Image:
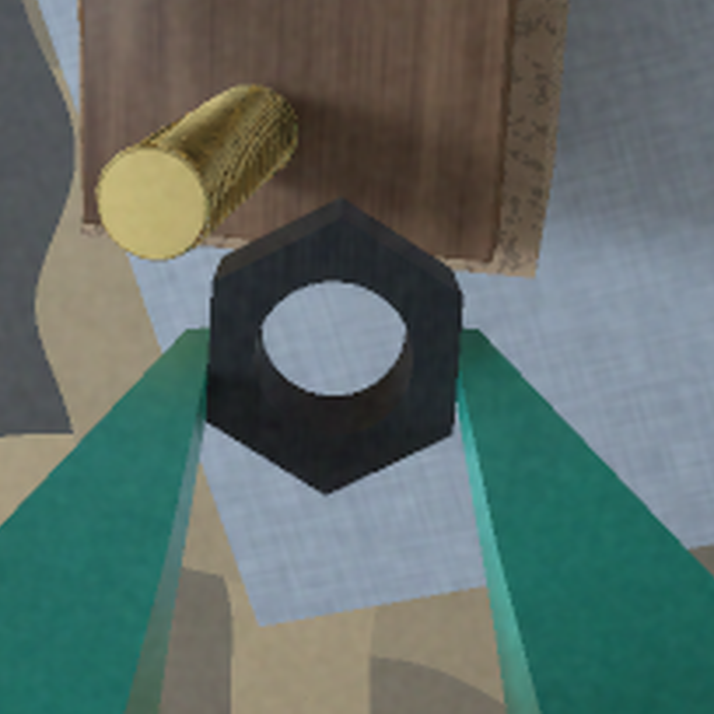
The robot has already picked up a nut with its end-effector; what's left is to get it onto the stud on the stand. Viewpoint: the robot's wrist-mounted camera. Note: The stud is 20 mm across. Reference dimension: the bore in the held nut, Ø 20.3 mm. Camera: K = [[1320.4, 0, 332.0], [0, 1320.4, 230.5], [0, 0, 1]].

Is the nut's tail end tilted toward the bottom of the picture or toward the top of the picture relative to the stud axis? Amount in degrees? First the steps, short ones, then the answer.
Leading end at (333, 326)
10 mm back along its center line: (333, 345)
If it were straight, that would be at (319, 350)
The difference has a component of 5.9 px toward the top of the picture
At about 7.06 px/mm, that's 5.9 / 7.06 = 0.8 mm
Its tail end leans asin(0.8 / 10) = 5° that way, so its leading end points toward the bottom of the picture
Answer: up, 5 degrees

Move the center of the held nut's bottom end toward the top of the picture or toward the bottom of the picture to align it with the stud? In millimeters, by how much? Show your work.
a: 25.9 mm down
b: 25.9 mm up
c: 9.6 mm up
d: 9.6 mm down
Leading end at (333, 326), stud at (151, 205)
Gap along the axis ≈ 25.5 mm
Pushed straight on, it lands at (364, 274)
Its miss has a component of 57.6 px toward the bottom of the picture
Scale that way ≈ 6.0 px/mm
Offset = 57.6 / 6.0 = 9.6 mm
Answer: c
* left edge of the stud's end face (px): (98, 202)
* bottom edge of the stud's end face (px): (153, 258)
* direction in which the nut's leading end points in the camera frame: [0.00, -0.18, 0.98]
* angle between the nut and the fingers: 11 degrees
